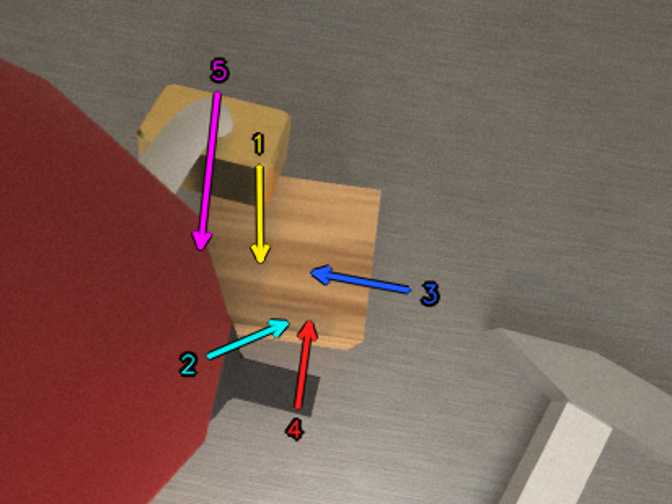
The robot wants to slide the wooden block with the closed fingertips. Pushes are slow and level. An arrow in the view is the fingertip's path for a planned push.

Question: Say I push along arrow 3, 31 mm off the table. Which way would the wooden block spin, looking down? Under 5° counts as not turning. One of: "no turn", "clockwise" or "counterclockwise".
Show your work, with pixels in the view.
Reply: The push goes from [407, 290] to [314, 272].
In the view, it goes mostly left.
The center of mass is at [284, 268].
The push's line passes through the center of mass.
Pushing left, through the center of mass, slides it with almost no turn.
Answer: no turn
